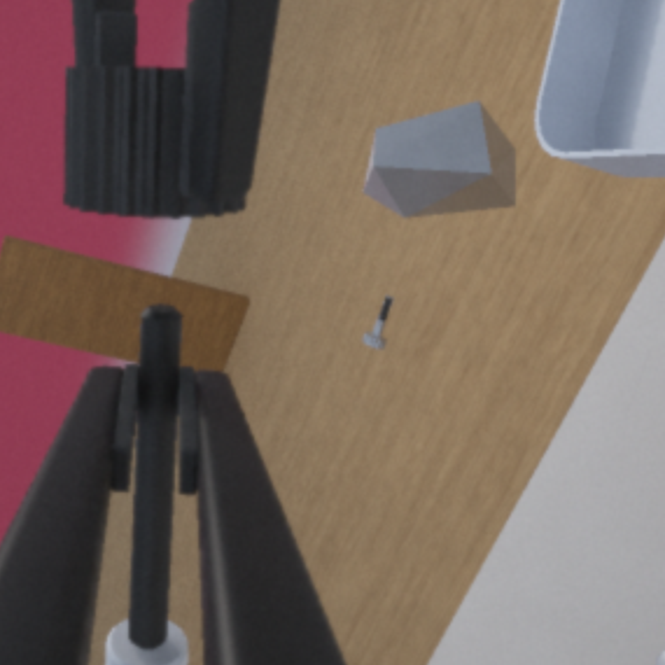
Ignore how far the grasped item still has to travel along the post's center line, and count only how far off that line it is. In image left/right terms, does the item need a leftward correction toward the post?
No
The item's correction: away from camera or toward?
Away from the camera.
